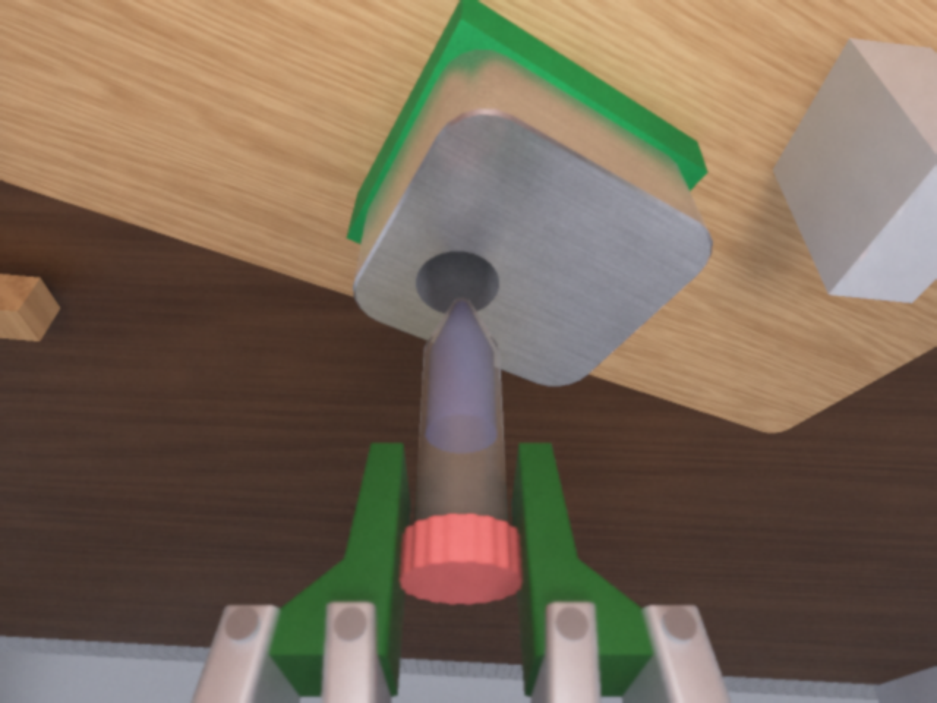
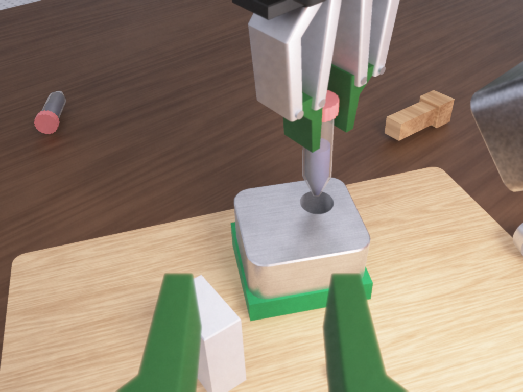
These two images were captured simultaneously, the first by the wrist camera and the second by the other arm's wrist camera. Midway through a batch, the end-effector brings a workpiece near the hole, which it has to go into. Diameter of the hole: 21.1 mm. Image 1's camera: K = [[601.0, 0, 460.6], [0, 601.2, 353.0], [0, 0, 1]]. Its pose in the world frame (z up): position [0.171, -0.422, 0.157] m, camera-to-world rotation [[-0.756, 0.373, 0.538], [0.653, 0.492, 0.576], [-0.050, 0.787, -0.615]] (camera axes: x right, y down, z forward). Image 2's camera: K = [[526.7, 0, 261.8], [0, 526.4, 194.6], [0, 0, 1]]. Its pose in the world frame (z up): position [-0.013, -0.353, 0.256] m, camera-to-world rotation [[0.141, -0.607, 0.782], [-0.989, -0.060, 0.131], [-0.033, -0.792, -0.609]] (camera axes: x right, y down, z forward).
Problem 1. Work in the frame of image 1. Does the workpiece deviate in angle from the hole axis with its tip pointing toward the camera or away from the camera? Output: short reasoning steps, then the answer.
If it were straight, the workpiece would be seen about 42° from end-on
It's seen about 46° from end-on
Its tail end leans 46 - 42 = 4° away from the camera, so its tip points toward the camera
Answer: Toward

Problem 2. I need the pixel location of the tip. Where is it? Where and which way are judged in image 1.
(461, 304)

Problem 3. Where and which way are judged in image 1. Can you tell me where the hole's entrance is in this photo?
(457, 284)

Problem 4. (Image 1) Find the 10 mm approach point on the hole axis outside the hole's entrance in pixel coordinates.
(457, 311)

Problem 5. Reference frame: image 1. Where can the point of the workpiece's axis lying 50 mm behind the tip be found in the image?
(461, 492)

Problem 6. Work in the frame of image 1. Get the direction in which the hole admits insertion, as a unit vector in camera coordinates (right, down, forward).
[0.00, -0.73, 0.68]

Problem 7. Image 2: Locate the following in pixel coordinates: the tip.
(316, 194)

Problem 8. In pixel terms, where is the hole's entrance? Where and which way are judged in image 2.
(316, 202)

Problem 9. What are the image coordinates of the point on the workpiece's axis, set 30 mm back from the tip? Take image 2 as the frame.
(317, 155)

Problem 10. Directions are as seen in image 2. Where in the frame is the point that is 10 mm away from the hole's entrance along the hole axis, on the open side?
(317, 190)

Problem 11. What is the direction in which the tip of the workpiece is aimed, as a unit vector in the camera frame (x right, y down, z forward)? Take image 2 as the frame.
[0.05, 0.76, 0.65]

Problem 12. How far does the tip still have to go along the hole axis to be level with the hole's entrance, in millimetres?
7.2 mm

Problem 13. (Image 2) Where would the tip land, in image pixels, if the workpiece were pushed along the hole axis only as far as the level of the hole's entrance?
(315, 203)

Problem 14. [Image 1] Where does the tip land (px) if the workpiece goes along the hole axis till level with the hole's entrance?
(461, 284)
